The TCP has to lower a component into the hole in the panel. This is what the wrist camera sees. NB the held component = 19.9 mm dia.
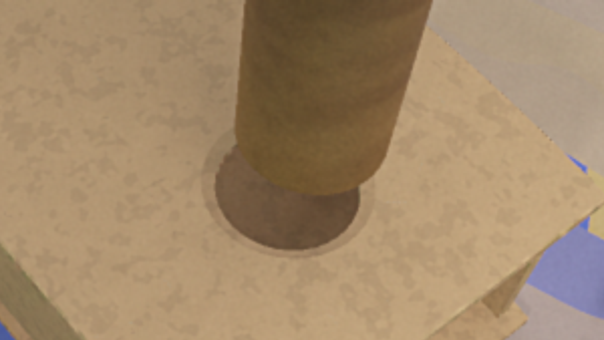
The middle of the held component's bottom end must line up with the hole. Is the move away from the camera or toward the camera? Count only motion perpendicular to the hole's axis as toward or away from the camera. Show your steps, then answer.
Bottom at (312, 130), hole at (288, 182)
Gap along the axis ≈ 14.2 mm
Pushed straight in, it lands at (301, 189)
Its miss has a component of 3.9 px toward the camera
Scale that way ≈ 5.88 px/mm
Offset = 3.9 / 5.88 = 0.7 mm
Answer: away
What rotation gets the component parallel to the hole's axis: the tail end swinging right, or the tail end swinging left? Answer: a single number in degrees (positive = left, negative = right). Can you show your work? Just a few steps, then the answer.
Bottom at (312, 130)
20 mm back along its center line: (331, 29)
If it were straight, that would be at (330, 29)
The difference has a component of 0.7 px right
At about 8.96 px/mm, that's 0.7 / 8.96 = 0.1 mm
Its tail end leans asin(0.1 / 20) = 0° that way
Answer: 0
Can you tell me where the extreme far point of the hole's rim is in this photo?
(299, 125)
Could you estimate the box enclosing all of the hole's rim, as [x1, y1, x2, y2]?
[214, 124, 361, 246]
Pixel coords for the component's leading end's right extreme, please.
(388, 145)
